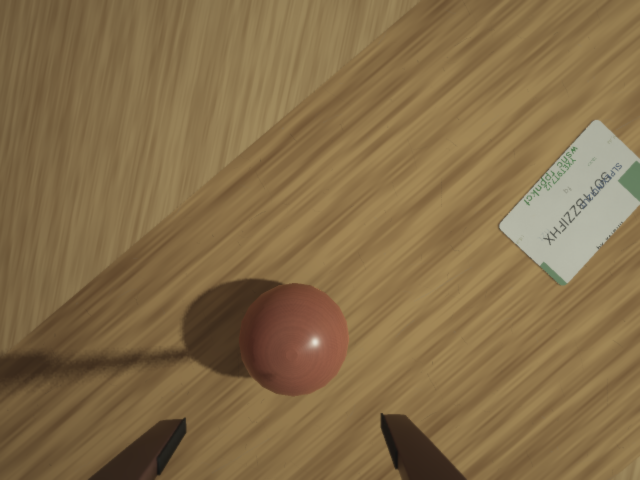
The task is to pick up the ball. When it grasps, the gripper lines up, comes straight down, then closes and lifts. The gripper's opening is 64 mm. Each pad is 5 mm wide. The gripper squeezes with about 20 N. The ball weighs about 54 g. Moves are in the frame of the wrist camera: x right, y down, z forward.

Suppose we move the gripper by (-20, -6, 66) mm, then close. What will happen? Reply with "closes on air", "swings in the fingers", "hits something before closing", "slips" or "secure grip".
hits something before closing

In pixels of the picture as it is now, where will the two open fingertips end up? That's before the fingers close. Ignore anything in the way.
(191, 350) and (320, 347)

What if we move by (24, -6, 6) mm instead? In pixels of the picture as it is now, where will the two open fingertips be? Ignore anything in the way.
(263, 399) and (447, 395)

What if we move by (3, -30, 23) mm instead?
(215, 319) and (379, 316)

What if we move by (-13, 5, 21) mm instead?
(170, 411) and (337, 407)
